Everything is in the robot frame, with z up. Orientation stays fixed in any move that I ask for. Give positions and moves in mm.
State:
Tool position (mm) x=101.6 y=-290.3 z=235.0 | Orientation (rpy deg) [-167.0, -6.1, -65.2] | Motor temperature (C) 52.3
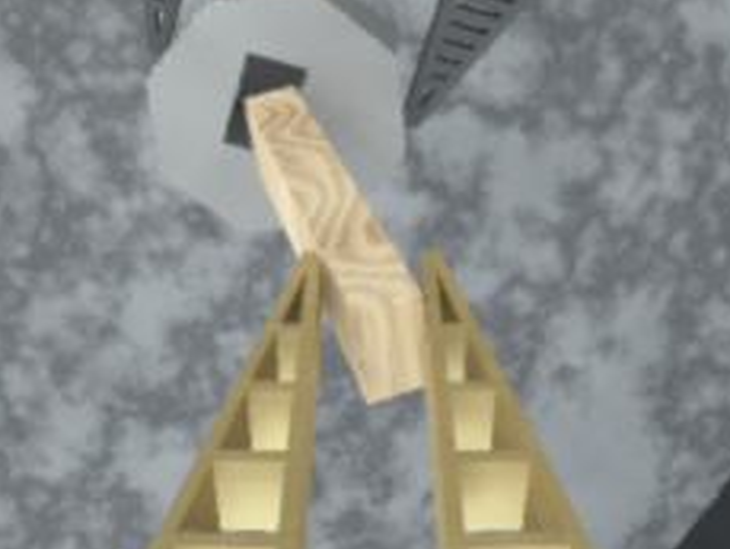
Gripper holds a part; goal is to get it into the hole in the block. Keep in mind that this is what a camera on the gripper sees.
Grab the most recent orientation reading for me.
[-167.0, -6.1, -65.2]
